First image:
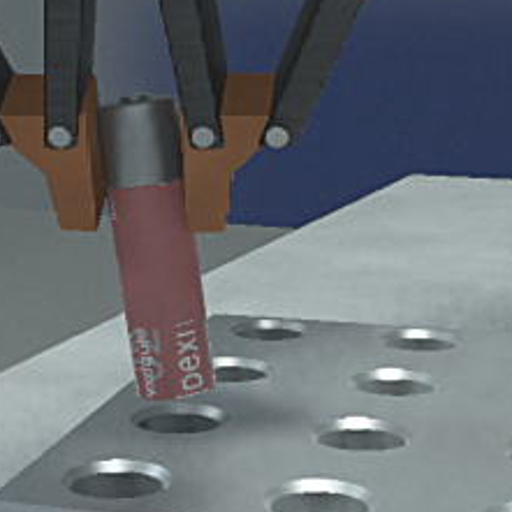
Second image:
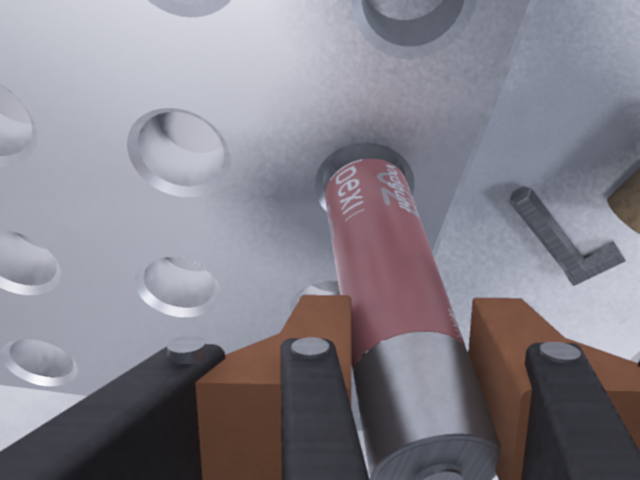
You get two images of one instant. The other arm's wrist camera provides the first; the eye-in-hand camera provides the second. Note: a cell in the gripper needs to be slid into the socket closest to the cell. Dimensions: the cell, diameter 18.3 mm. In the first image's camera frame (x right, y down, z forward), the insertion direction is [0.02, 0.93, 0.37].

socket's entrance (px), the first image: (179, 418)
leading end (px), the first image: (176, 389)
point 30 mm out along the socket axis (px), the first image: (178, 292)
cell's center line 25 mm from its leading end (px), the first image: (161, 283)
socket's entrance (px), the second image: (364, 186)
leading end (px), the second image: (366, 193)
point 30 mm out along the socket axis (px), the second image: (366, 273)
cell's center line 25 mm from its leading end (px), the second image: (386, 270)
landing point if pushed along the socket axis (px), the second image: (365, 173)
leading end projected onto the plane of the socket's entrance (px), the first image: (176, 422)
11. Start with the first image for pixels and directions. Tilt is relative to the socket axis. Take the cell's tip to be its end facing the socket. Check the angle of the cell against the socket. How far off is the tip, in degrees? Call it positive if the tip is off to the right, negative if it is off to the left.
+7.6°
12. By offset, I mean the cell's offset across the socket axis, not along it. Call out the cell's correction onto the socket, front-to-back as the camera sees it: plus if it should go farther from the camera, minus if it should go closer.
+3.6 mm
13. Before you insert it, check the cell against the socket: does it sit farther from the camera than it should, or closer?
Closer
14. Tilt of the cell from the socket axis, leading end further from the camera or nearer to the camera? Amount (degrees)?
1.5° nearer
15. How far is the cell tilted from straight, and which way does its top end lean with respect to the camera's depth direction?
1.5 degrees, top end away from the camera
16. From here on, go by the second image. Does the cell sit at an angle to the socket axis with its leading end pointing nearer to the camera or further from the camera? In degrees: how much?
0.9° nearer
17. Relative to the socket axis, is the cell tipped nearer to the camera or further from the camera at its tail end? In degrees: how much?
0.9° further
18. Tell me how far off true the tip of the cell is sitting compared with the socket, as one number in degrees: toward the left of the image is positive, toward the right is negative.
7.6°
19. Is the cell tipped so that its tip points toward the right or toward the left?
Its tip points toward the left.
